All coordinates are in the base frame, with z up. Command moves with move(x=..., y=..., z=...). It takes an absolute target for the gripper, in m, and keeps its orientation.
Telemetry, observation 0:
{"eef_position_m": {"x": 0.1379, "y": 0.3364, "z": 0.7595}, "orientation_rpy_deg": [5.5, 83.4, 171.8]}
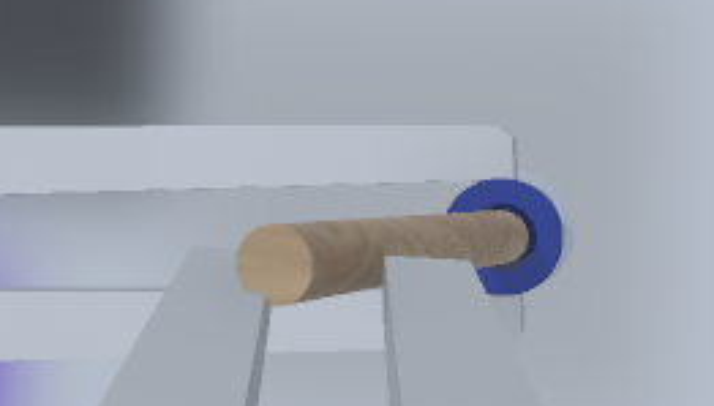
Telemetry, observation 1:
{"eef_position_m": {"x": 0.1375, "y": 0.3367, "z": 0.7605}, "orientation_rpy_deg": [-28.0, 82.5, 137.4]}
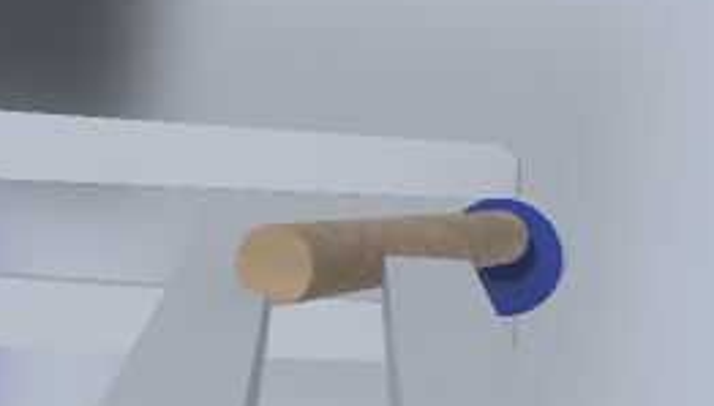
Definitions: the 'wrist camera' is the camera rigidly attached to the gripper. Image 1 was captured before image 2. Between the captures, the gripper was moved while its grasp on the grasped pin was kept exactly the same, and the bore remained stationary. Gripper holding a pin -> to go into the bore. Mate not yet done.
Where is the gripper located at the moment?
{"x": 0.1375, "y": 0.3367, "z": 0.7605}
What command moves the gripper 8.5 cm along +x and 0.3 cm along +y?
move(x=0.2225, y=0.3397, z=0.7605)
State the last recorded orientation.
[-28.0, 82.5, 137.4]
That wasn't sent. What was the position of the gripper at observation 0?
{"x": 0.1379, "y": 0.3364, "z": 0.7595}
